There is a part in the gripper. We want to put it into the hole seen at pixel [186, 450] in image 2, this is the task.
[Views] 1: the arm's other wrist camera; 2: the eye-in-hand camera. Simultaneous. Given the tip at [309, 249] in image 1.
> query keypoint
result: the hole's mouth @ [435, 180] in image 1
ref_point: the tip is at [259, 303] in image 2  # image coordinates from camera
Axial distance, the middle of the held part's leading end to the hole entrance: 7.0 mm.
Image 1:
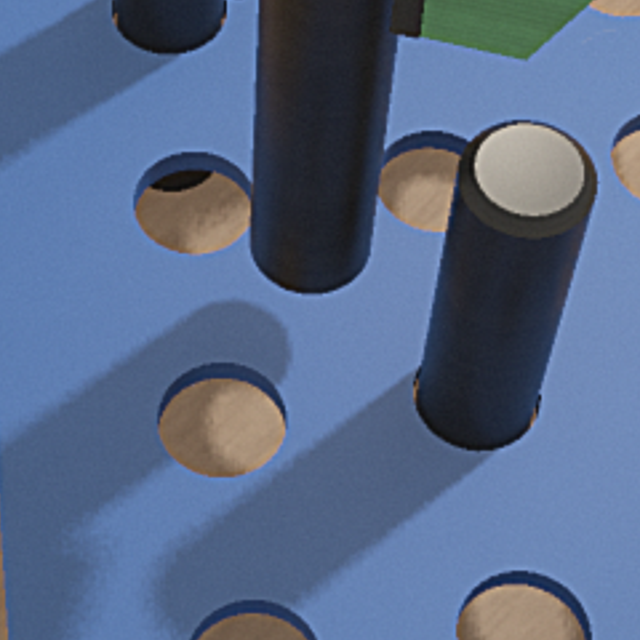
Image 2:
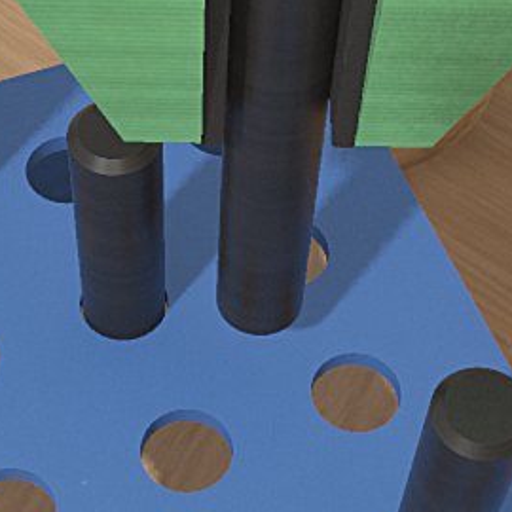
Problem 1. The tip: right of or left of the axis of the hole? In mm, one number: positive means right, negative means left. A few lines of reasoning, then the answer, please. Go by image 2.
Tip at [259, 303], hole at [186, 450]
Gap along the axis ≈ 7.0 mm
Pushed straight in, it lands at [255, 339]
Its miss has a component of 63.4 px right
Scale that way ≈ 10.0 px/mm
Offset = 63.4 / 10.0 = 6.3 mm
So: 6.3
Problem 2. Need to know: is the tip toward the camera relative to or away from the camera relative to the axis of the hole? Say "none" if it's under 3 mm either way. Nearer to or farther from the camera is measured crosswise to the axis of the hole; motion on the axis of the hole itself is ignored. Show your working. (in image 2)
Image 2: tip at [259, 303], hole at [186, 450]
Image 1: tip at [309, 249], hole at [435, 180]
Let g be the gap along the axis, d the offset away from image 2's camera, and s the offset to the right in image 2
s ≈ 6.3 mm
In image 2 it looks 14.4 mm out along the axis: 0.44 g + 0.9 d - 0.04 s = 14.4
In image 1 it looks -6.2 mm out along the axis: 0.56 g - 0.83 d + 0.1 s = -6.2
Solving: g = 6.9 mm, d = 12.9 mm
So: away
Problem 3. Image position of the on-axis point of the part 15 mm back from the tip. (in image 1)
[320, 126]
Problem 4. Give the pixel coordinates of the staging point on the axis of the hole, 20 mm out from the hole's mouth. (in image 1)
[462, 17]
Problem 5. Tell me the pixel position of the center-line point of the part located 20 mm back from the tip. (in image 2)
[269, 183]
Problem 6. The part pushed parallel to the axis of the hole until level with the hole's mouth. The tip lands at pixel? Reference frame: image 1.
[305, 299]
